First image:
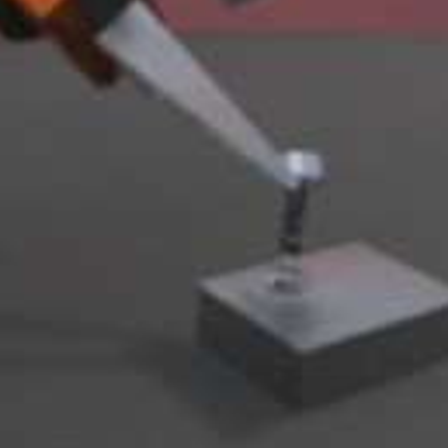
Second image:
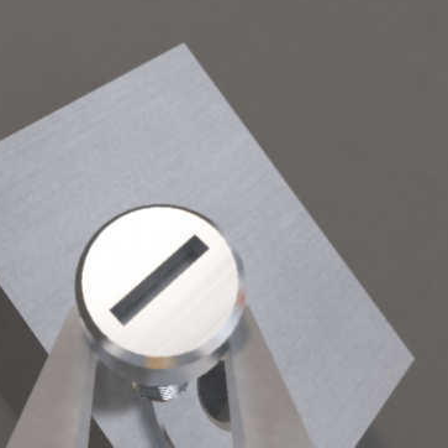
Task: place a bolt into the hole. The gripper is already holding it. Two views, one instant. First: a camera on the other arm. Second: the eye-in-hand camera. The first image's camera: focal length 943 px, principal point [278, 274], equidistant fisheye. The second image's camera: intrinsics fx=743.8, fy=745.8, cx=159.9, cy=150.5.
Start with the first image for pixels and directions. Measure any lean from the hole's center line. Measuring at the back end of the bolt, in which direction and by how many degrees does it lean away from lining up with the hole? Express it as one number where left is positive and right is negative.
-4°

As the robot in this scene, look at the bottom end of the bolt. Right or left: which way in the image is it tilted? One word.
left

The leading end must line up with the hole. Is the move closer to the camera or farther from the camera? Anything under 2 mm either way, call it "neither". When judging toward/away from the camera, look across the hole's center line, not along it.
closer

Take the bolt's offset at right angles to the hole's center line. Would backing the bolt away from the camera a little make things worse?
Yes

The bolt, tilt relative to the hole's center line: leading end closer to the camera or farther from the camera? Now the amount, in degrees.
closer, 30°

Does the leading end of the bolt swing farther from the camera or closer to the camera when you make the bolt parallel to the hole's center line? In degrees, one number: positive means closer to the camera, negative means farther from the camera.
-30

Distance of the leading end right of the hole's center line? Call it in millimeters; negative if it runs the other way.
1.7

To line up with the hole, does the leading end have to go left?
yes
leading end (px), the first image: [290, 260]
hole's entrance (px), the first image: [283, 280]
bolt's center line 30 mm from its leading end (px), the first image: [301, 169]
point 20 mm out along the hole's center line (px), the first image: [286, 220]
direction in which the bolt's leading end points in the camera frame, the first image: [-0.12, 0.99, -0.11]
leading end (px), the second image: [160, 371]
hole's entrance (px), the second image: [230, 389]
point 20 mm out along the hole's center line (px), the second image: [330, 361]
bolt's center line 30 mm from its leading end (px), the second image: [160, 294]
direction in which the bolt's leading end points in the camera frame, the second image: [0.00, 0.50, 0.87]
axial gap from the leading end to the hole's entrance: 2.0 mm
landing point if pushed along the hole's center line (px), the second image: [152, 374]
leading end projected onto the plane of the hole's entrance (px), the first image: [289, 265]

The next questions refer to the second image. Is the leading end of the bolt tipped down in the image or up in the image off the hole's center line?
down

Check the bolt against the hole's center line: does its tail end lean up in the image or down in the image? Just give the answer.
up

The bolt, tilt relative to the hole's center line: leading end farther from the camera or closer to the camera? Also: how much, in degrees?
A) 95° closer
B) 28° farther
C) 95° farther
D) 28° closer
B
